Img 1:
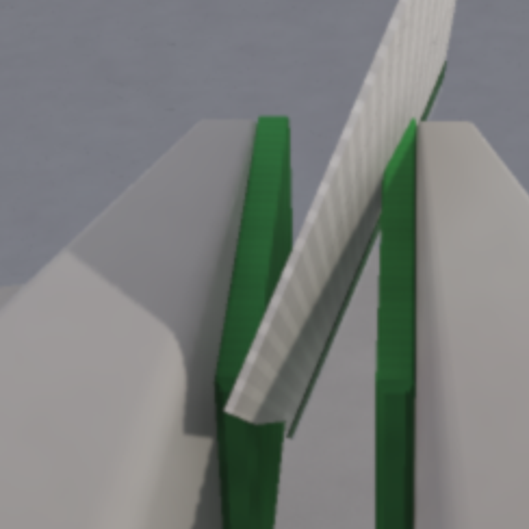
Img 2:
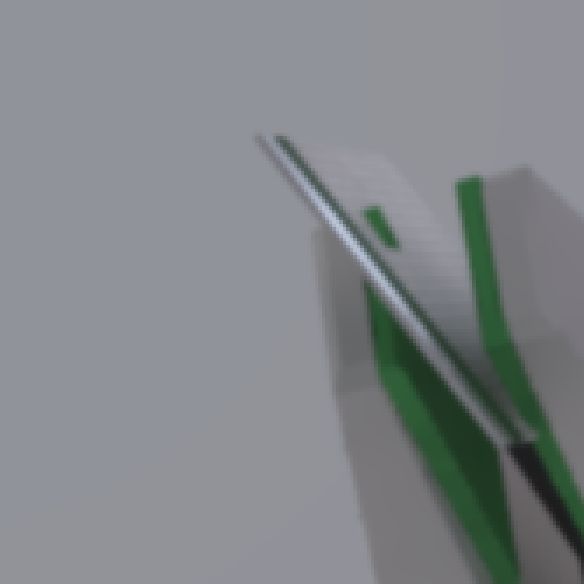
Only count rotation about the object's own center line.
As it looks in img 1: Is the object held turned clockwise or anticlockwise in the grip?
clockwise

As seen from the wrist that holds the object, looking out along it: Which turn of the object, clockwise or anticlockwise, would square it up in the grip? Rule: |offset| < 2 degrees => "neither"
anticlockwise

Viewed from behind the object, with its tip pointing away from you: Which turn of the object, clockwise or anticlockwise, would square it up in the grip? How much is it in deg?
22 degrees anticlockwise
